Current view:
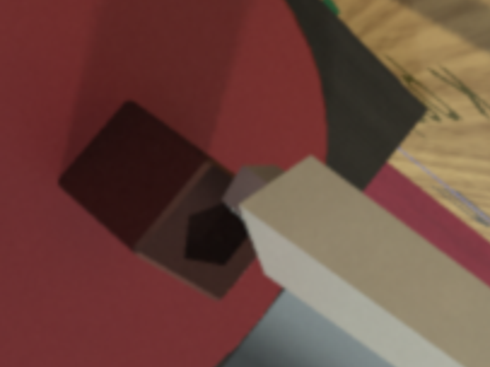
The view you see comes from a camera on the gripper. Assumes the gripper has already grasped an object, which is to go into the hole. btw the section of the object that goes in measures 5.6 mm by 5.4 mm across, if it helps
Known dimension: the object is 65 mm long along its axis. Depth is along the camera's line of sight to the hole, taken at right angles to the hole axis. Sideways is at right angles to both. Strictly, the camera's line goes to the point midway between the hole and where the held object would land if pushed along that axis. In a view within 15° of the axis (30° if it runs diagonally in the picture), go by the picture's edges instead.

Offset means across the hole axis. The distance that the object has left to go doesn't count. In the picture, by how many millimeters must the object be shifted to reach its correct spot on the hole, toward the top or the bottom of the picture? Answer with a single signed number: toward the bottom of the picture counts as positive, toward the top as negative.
+4.9 mm
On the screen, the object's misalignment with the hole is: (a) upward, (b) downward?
(a) upward
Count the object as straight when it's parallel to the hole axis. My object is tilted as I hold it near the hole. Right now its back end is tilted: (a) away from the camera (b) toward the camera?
a
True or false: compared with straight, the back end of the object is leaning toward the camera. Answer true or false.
false
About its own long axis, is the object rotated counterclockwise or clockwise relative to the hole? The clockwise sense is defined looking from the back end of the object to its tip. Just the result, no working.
Clockwise
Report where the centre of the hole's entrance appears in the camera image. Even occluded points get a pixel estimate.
(217, 234)
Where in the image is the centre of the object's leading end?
(250, 188)
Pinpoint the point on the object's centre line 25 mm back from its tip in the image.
(456, 337)
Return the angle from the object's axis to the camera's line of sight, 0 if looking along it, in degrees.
49°
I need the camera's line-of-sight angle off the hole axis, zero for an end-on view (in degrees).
38°
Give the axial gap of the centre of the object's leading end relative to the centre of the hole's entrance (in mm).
1.8 mm
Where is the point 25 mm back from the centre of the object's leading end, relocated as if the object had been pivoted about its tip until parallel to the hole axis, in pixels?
(424, 314)
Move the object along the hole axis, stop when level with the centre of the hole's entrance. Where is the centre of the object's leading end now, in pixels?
(239, 180)
